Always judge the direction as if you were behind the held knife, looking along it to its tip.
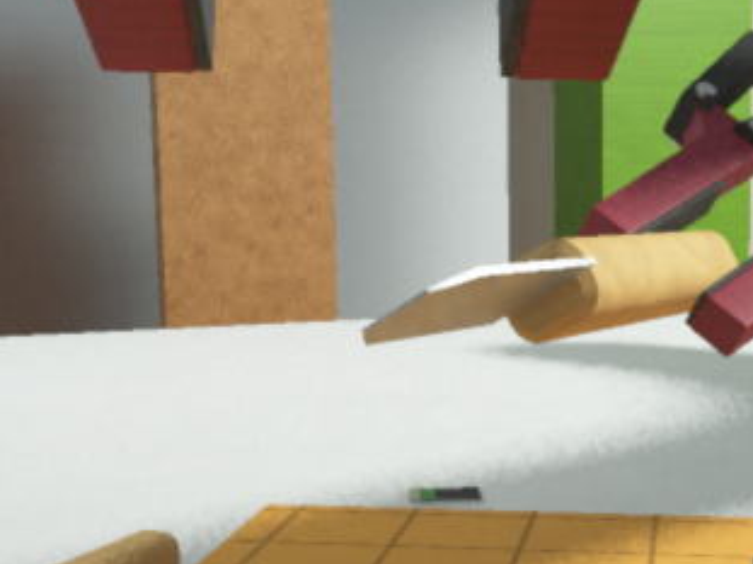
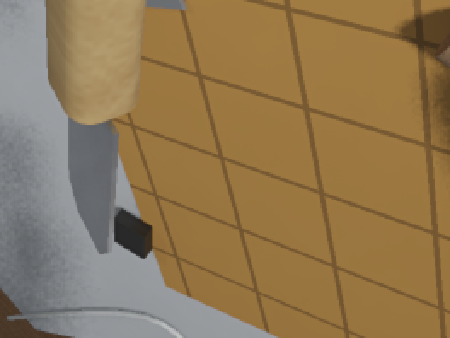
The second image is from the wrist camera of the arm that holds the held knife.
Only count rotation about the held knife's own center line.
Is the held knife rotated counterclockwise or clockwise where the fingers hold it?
counterclockwise
